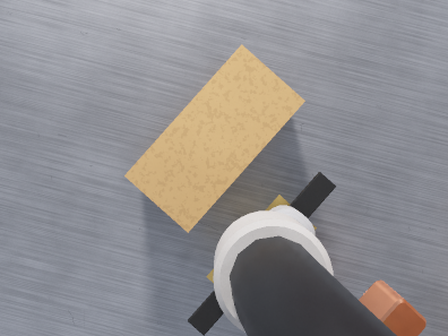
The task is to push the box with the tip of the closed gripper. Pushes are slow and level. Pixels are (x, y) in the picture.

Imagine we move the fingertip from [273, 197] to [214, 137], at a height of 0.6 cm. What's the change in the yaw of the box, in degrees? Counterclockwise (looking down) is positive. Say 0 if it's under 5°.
0
